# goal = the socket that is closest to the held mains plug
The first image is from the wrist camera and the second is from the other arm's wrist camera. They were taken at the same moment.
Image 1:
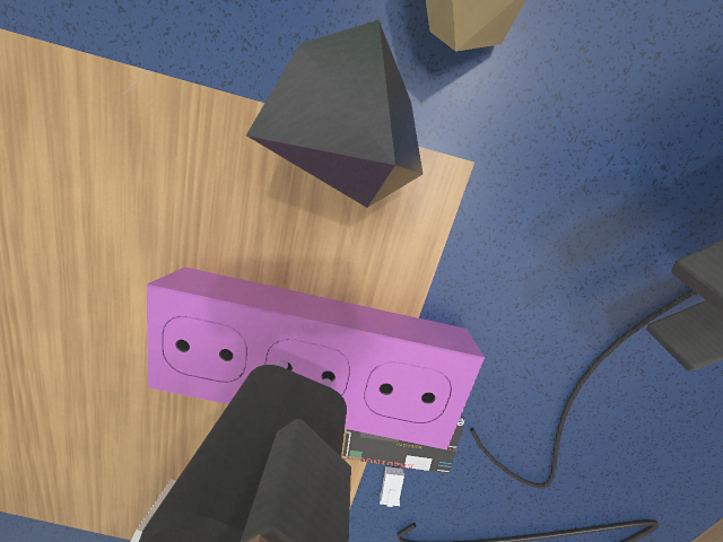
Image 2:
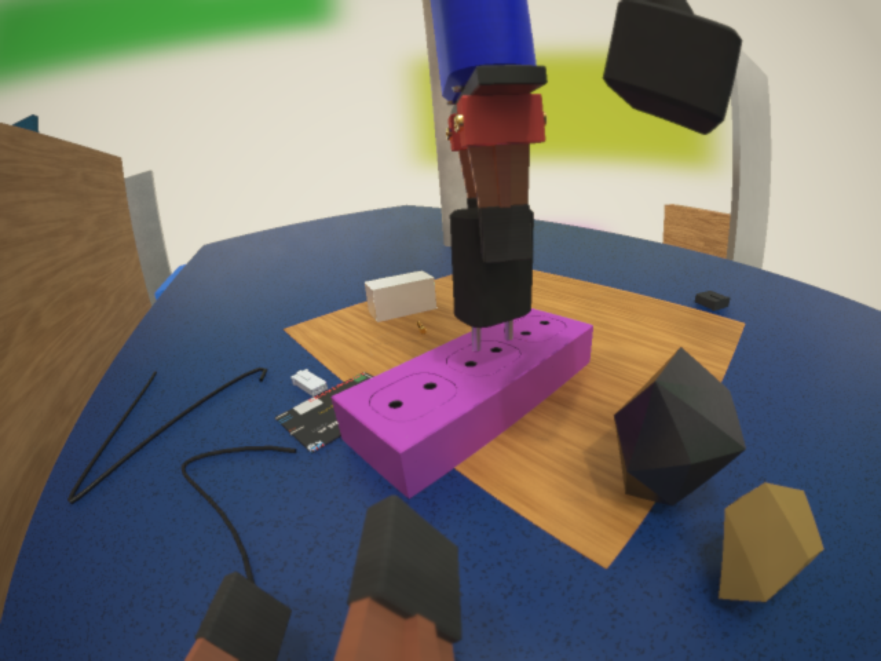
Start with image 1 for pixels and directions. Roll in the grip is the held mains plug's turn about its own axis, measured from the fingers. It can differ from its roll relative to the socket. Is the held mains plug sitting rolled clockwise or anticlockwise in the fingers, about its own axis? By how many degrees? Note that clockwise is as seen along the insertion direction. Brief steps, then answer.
Across its tip, its midline runs from (278, 361) to (331, 384)
Square in the fingers, that would run from (285, 352) to (323, 393)
So it's rolled about 27° anticlockwise
So: Anticlockwise, 27°
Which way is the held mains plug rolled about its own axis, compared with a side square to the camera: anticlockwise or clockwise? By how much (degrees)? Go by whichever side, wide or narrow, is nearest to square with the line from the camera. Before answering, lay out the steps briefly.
Across its tip, its midline runs from (278, 361) to (331, 384)
Square to the camera, that would run from (277, 363) to (332, 382)
So it's rolled about 5° clockwise
So: Clockwise, 5°
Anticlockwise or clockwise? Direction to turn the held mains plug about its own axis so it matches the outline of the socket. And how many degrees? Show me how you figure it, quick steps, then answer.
Across its tip, its midline runs from (278, 361) to (331, 384)
Matched to the socket, that would run from (276, 367) to (333, 379)
So it's rolled about 13° clockwise
So: Anticlockwise, 13°
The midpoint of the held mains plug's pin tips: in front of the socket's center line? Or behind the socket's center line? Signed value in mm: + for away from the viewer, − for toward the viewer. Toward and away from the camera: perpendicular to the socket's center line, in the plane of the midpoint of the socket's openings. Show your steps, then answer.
Image 1: tip at (305, 373), socket at (306, 372)
Image 2: tip at (493, 344), socket at (483, 356)
Let g be the gap along the axis, d the offset away from image 1's camera, and s the offset to the right in image 1
s ≈ -0.5 mm
In image 1 it looks 0.5 mm out along the axis: 0.63 g + 0.78 d = 0.5
In image 2 it looks 5.6 mm out along the axis: 0.88 g + 0.36 d - 0.3 s = 5.6
Solving: g = 8.9 mm, d = -6.5 mm
So: -6.5
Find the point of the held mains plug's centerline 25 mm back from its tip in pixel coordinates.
(286, 422)
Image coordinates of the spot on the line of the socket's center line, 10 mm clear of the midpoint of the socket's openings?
(301, 388)
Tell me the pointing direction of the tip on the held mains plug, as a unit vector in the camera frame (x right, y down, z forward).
[0.04, -0.27, 0.96]
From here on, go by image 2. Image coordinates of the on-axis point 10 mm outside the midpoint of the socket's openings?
(483, 338)
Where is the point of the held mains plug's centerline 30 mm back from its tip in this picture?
(493, 284)
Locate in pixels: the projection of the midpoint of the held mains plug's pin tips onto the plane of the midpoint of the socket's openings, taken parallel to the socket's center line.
(493, 360)
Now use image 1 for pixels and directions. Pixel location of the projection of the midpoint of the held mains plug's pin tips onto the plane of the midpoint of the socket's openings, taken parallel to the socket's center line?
(309, 360)
